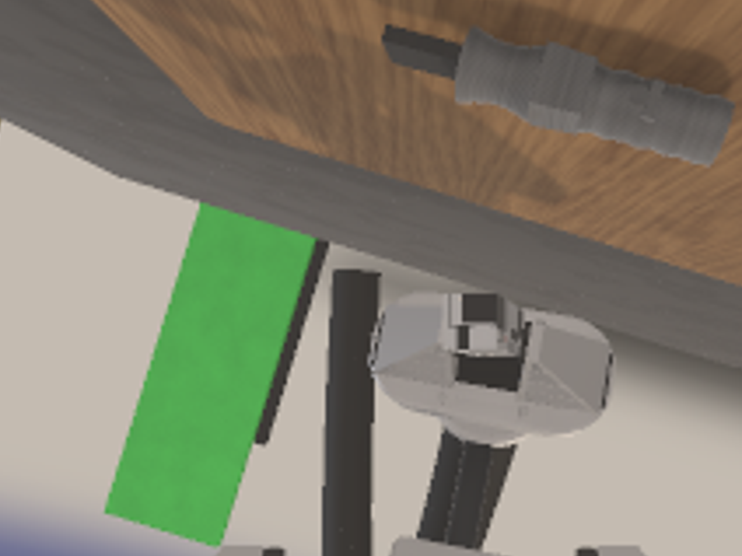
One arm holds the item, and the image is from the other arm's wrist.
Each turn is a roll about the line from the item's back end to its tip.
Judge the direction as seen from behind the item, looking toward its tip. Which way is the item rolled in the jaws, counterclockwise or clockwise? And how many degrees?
Clockwise, 10°
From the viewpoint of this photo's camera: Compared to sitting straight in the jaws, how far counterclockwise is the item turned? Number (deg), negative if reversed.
10
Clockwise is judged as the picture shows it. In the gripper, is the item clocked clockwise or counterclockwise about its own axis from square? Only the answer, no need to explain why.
Counterclockwise
